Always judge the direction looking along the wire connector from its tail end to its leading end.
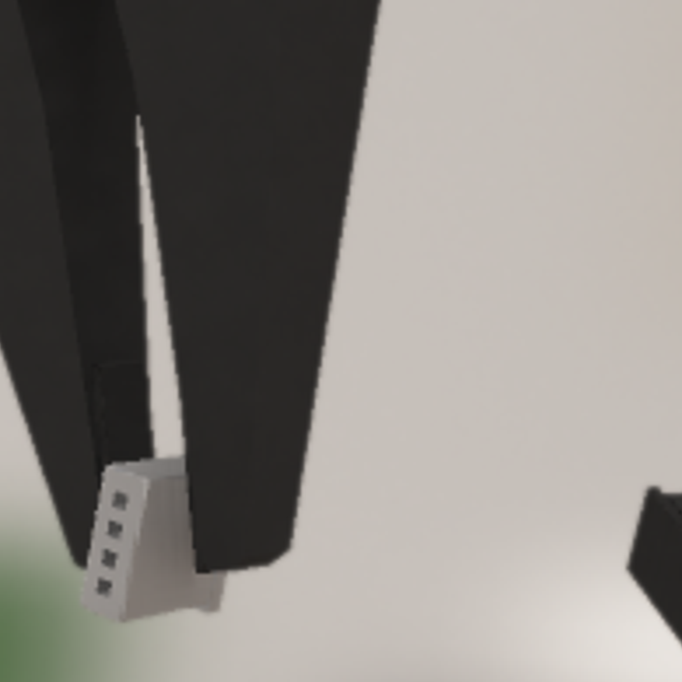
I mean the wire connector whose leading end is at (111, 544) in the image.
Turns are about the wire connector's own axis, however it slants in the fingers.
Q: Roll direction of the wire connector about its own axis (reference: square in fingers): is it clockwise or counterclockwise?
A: counterclockwise

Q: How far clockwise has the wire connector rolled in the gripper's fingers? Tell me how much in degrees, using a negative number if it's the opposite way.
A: -20
